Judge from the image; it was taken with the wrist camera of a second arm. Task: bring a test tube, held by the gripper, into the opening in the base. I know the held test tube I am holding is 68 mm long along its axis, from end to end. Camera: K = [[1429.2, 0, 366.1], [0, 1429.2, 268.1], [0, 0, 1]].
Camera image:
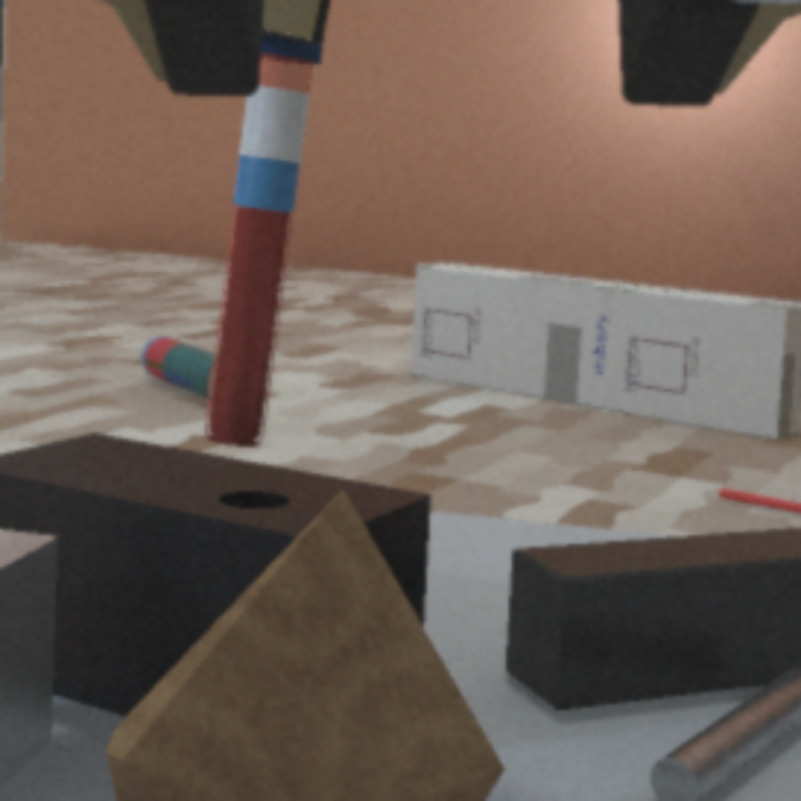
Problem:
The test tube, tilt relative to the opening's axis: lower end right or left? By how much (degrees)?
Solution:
5 degrees left
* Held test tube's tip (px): [233, 441]
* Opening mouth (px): [254, 500]
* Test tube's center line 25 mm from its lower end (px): [255, 267]
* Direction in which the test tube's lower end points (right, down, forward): [-0.13, 0.99, 0.05]
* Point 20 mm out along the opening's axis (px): [260, 361]
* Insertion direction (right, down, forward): [-0.05, 0.99, 0.09]
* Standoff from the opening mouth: 8.4 mm
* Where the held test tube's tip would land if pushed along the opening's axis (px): [230, 499]
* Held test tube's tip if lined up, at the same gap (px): [256, 442]
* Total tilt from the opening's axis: 5 degrees
